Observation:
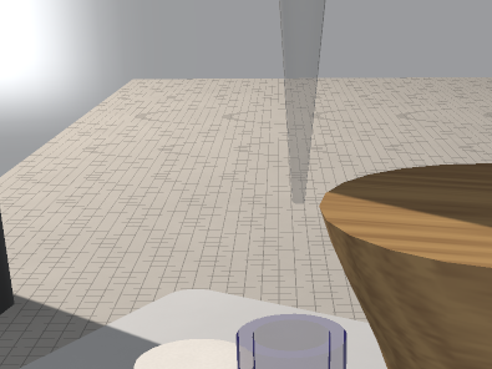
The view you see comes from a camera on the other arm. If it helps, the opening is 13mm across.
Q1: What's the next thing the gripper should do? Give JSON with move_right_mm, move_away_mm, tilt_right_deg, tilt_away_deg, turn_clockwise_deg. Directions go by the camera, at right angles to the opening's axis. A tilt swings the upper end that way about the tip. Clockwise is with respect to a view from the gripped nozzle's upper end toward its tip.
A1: {"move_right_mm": -1.3, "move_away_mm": -3.6, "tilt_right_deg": -1, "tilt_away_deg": 12, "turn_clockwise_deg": 0}
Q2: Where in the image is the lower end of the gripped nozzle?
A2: (298, 201)
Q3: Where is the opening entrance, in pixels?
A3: (291, 334)
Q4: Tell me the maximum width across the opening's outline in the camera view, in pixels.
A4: 78 px
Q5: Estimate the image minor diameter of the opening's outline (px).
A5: 31 px
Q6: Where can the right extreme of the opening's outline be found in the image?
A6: (330, 334)
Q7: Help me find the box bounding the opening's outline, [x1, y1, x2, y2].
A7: [252, 319, 330, 350]
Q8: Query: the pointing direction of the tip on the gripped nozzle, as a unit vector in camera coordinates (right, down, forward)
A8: [-0.02, 0.80, 0.60]
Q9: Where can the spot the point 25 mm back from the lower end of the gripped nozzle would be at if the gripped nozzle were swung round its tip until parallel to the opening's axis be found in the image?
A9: (297, 33)
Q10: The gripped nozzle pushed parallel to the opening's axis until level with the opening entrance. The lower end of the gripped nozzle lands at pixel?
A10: (299, 326)
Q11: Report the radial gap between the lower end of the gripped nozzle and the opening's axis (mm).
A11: 4 mm
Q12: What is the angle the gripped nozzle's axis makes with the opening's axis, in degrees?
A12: 12.0°
